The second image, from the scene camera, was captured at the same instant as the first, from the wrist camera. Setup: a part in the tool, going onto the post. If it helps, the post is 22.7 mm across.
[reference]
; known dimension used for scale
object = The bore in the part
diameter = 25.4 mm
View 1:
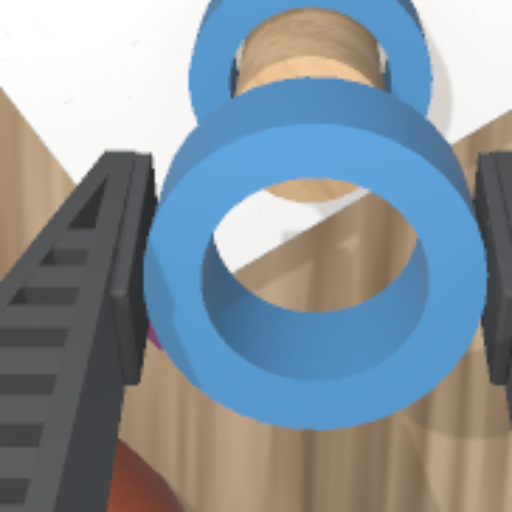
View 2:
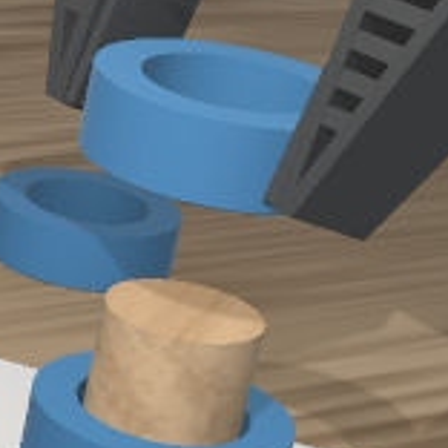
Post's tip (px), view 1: [309, 131]
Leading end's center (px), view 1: [315, 220]
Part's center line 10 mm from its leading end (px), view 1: [314, 272]
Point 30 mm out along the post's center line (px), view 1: [308, 260]
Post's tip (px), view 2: [184, 310]
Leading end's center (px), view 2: [215, 164]
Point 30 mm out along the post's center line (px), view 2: [230, 106]
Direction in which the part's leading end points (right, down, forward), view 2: [-0.12, 0.88, 0.45]
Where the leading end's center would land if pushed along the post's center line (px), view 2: [183, 307]
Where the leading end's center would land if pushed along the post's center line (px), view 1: [315, 134]
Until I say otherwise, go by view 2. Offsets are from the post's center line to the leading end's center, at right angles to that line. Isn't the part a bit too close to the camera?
No
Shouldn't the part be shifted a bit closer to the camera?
Yes
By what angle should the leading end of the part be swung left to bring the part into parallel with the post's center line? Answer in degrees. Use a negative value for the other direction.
0
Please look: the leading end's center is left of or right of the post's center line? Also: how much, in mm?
Left, 0.3 mm
